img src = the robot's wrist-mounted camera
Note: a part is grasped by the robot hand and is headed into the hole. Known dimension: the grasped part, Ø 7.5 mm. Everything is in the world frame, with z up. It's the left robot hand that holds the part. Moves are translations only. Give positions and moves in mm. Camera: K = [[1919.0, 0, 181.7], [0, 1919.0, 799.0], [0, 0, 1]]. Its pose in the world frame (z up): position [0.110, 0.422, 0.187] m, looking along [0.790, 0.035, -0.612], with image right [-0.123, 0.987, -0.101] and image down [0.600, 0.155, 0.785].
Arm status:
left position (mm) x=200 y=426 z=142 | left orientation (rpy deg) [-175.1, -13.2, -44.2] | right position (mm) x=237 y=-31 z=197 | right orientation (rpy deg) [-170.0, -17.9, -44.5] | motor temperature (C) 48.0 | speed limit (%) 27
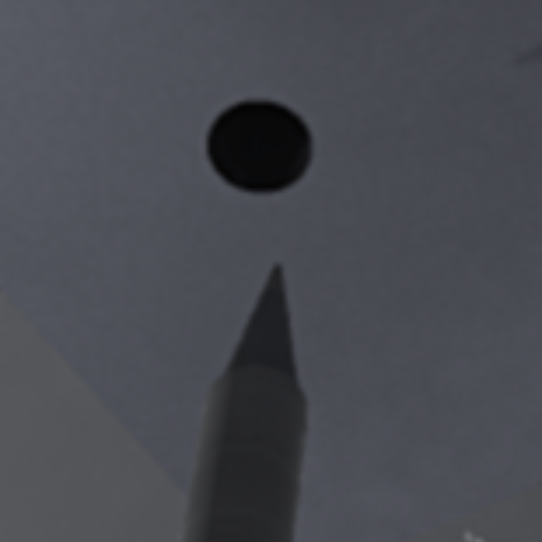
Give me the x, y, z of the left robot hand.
x=200 y=426 z=142
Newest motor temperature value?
48.0 C
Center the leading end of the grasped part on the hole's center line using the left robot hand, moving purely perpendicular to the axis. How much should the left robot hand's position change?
x=2 y=-2 z=0
